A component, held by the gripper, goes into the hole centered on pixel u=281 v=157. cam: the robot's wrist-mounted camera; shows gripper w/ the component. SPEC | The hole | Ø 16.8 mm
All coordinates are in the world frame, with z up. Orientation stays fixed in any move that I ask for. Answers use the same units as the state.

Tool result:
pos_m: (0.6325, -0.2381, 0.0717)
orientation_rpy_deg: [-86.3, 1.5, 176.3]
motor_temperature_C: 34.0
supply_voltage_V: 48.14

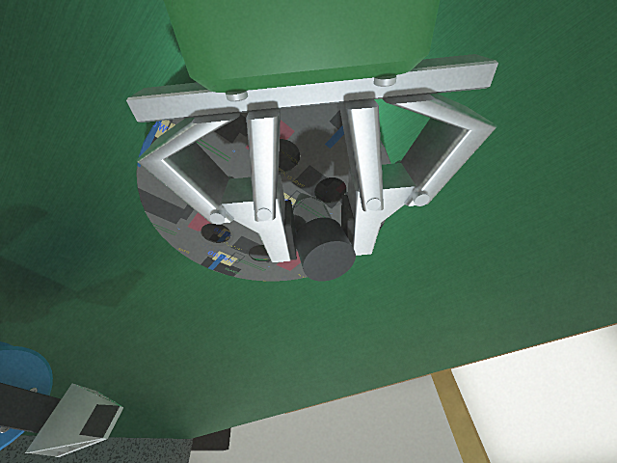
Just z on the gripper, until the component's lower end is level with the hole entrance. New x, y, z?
(0.6325, -0.2381, 0.0652)
